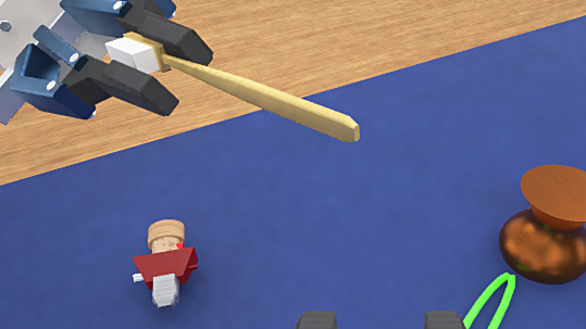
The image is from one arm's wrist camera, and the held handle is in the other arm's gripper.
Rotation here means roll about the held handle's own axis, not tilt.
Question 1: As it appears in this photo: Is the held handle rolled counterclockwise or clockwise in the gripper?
Clockwise
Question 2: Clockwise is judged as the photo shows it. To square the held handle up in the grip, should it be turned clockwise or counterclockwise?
Counterclockwise
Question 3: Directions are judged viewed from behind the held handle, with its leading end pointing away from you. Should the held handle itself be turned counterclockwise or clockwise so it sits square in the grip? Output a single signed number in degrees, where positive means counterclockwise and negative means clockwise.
-29
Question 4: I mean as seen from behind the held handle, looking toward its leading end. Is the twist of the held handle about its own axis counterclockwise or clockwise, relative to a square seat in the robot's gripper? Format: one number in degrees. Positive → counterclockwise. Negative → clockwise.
29
